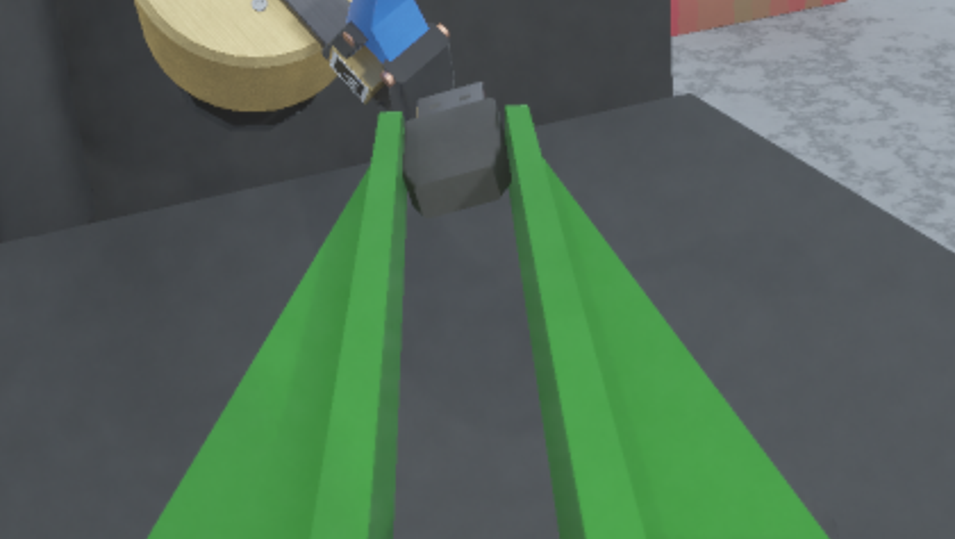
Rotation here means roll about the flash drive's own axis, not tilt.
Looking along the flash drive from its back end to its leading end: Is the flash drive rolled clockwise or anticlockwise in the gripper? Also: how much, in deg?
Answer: anticlockwise, 14°
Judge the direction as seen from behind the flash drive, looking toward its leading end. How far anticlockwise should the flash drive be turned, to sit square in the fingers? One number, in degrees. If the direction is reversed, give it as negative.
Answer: -14
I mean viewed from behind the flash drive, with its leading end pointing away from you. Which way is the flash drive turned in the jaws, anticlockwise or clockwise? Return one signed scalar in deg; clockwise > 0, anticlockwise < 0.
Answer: -14
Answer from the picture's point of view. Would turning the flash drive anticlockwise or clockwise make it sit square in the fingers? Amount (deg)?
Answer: clockwise, 14°
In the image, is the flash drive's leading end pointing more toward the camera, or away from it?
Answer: away
